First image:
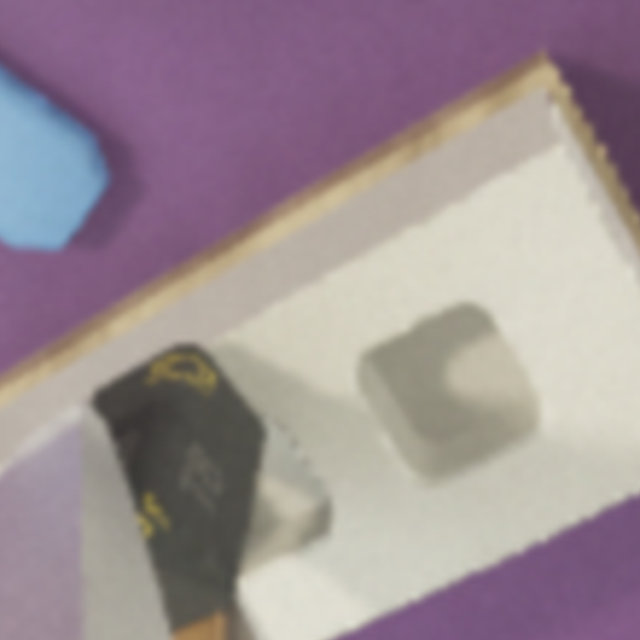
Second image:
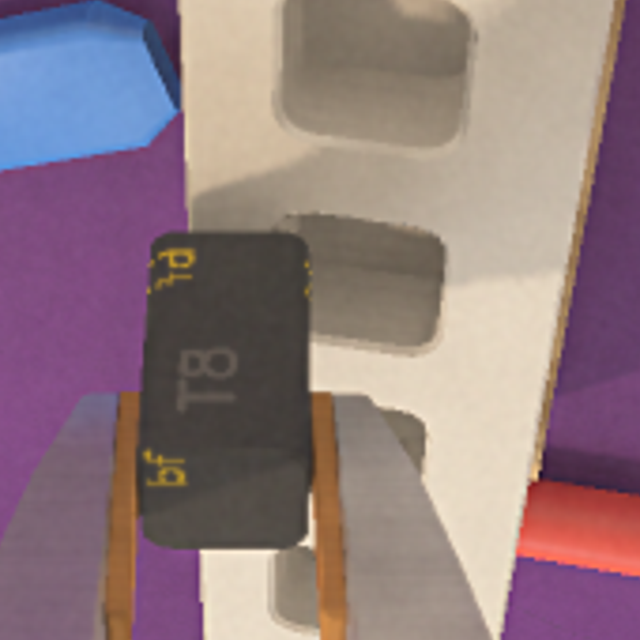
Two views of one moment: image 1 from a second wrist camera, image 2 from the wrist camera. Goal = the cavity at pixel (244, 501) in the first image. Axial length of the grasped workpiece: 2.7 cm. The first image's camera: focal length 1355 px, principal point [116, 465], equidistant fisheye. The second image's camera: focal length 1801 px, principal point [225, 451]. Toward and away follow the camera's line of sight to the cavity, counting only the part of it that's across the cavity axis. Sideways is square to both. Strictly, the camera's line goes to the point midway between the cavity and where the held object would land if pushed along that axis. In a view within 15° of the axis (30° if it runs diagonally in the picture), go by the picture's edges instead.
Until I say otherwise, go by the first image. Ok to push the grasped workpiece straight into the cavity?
No. Swing the grasped workpiece's rear end 7° left and 9° toward the camera, pivoting on its tip. Move the grasped workpiece 11 mm right and 7 mm away from the camera. Then push it straight in.
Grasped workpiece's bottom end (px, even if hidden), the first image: [178, 416]
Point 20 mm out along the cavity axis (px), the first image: [209, 589]
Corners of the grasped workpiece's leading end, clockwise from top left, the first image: [86, 396], [193, 336], [271, 436], [165, 490]
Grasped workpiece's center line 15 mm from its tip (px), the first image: [154, 500]
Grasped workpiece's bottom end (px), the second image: [231, 282]
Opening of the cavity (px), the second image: [358, 286]
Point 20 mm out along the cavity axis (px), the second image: [321, 435]
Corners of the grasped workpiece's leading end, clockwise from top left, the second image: [154, 230], [304, 231], [303, 330], [162, 329]
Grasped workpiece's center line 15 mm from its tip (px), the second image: [227, 400]
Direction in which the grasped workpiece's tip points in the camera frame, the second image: [0.03, -0.80, 0.60]
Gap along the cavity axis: 2 mm
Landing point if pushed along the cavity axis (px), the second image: [235, 269]
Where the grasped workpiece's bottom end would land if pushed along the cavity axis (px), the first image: [182, 410]

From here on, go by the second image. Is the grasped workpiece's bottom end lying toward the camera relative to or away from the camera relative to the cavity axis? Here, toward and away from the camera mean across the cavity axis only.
Away

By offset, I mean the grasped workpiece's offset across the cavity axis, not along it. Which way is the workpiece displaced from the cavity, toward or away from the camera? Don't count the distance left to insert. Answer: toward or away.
away
